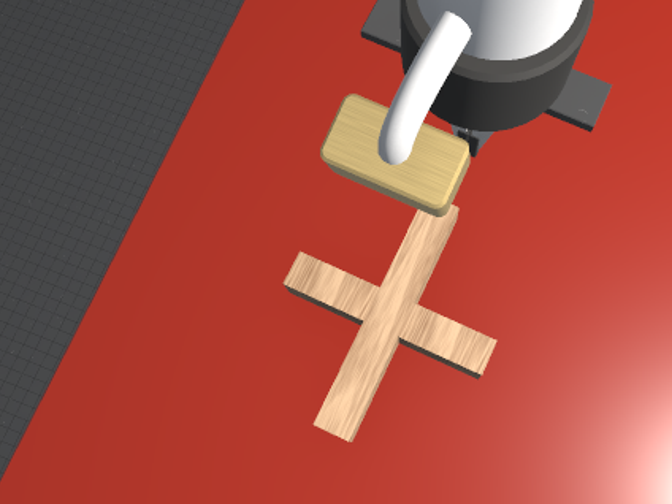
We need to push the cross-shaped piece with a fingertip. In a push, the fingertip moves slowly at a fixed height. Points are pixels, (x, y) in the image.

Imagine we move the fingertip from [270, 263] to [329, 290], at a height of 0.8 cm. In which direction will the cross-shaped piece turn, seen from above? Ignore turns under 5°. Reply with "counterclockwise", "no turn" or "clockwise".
no turn
